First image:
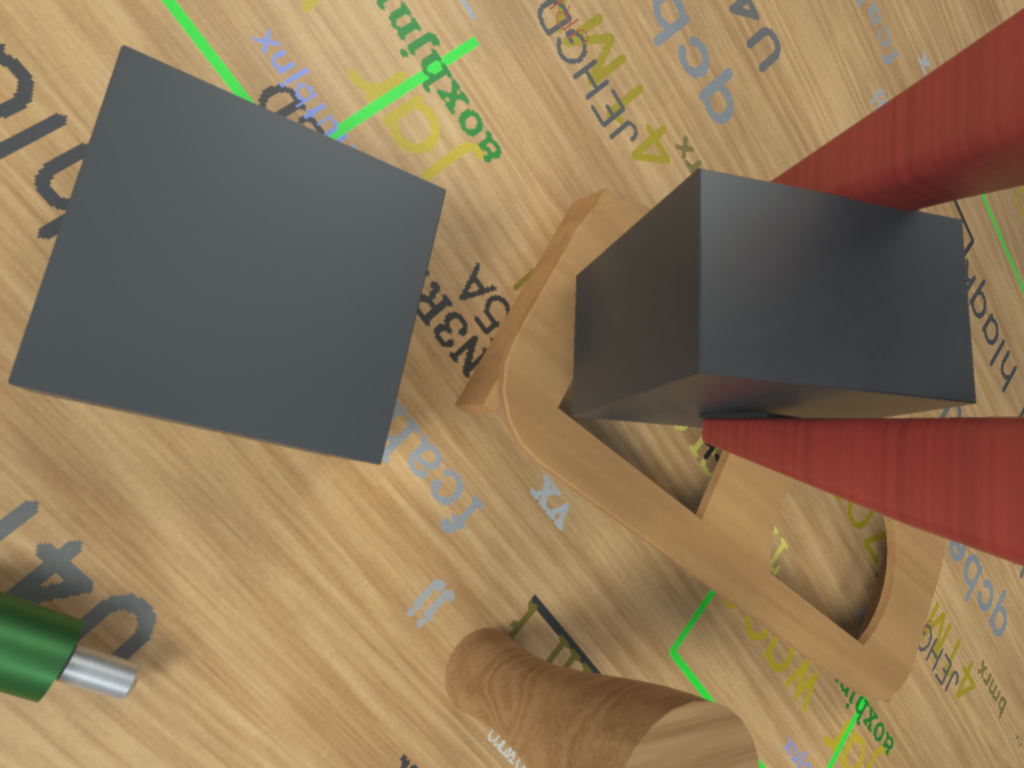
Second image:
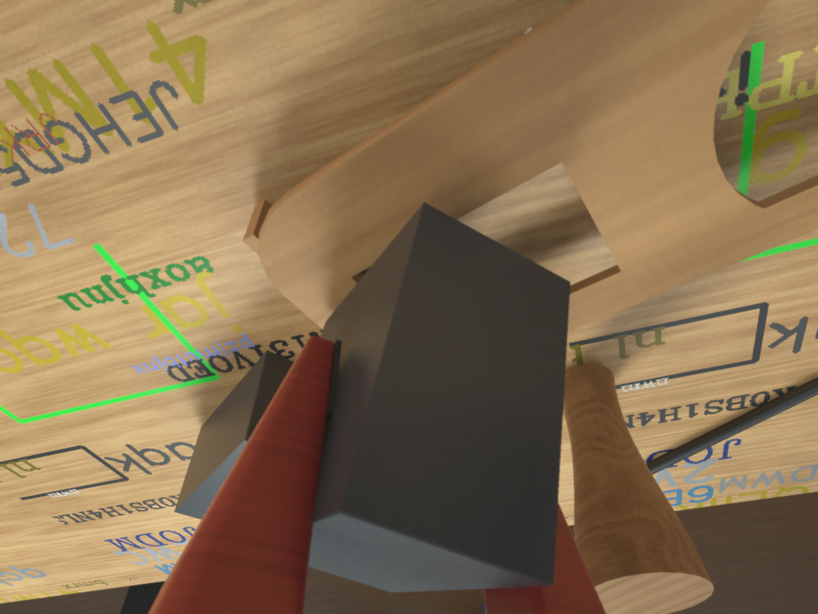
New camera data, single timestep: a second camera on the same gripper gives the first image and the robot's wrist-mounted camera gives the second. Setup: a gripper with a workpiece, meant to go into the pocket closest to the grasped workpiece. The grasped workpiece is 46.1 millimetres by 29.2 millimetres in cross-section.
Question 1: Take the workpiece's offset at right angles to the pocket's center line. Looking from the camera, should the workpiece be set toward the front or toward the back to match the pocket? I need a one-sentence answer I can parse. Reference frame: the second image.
It should be set toward the back.

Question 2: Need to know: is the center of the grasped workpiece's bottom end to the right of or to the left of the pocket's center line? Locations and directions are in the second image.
Left

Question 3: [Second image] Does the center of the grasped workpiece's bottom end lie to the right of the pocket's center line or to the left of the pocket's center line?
Left

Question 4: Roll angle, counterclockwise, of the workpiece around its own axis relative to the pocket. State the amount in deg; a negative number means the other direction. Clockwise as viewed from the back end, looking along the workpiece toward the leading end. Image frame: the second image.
27

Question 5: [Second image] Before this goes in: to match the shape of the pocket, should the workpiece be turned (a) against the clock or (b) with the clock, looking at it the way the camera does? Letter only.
b

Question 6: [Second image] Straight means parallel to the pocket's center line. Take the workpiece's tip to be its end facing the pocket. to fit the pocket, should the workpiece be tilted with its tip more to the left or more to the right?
left

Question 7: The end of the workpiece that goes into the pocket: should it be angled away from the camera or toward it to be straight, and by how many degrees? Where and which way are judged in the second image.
Away from the camera, 9°

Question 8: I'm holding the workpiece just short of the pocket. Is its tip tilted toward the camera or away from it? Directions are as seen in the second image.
Toward the camera.
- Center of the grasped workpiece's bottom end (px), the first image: (676, 356)
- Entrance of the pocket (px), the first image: (662, 408)
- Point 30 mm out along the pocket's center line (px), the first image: (774, 406)
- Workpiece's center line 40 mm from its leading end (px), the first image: (804, 304)
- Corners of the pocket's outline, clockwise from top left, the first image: (619, 289), (748, 408), (701, 519), (557, 407)
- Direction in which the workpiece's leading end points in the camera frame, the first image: [-0.27, 0.16, 0.95]
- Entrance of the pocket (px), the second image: (485, 274)
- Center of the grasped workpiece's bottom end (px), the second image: (432, 303)
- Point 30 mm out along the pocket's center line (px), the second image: (503, 389)
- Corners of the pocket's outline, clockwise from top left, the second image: (350, 277), (562, 162), (621, 271), (429, 355)
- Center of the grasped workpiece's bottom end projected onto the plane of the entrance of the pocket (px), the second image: (431, 273)
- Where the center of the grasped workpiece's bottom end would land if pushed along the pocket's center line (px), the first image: (647, 360)
